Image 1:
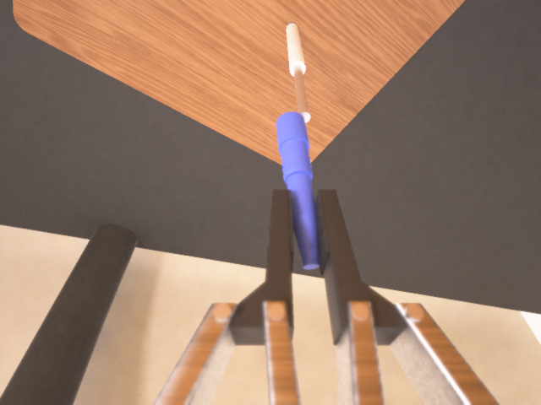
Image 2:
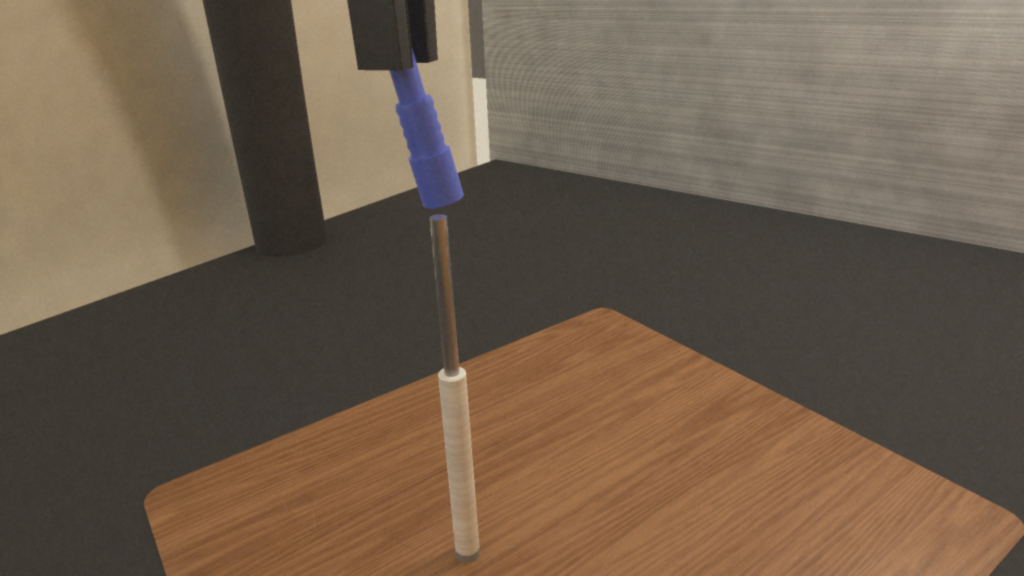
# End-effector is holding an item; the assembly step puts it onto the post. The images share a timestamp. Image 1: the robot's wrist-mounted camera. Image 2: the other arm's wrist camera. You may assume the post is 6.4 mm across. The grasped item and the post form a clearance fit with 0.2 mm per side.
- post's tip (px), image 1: (304, 117)
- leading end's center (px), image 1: (290, 123)
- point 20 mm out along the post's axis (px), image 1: (307, 138)
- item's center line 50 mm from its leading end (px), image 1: (301, 201)
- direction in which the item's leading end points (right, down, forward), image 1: [-0.07, -0.84, 0.54]
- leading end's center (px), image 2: (443, 200)
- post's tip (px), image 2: (438, 217)
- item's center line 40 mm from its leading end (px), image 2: (411, 94)
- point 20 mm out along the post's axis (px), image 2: (433, 163)
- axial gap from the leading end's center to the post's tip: 4 mm
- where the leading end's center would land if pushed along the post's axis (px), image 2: (444, 210)
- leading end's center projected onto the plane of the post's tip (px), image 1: (290, 119)

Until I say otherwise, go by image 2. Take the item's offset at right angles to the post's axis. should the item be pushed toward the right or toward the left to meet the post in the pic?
toward the left

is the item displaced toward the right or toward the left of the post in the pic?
toward the right

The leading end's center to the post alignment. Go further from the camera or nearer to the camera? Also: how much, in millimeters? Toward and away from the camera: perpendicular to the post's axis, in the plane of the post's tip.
nearer, 7 mm

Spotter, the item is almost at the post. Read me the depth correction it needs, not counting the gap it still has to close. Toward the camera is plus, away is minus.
+7 mm

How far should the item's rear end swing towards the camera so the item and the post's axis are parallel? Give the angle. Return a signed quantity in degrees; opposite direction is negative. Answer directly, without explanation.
+1.5

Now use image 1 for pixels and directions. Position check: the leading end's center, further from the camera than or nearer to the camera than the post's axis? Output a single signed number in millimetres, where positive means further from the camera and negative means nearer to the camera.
0

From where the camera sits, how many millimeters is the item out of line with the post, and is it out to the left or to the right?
8 mm, to the left

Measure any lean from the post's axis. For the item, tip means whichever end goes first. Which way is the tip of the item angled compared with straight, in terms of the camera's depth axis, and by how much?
Toward the camera, 11.6°

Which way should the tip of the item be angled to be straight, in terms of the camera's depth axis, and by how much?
Away from the camera, 11.6°
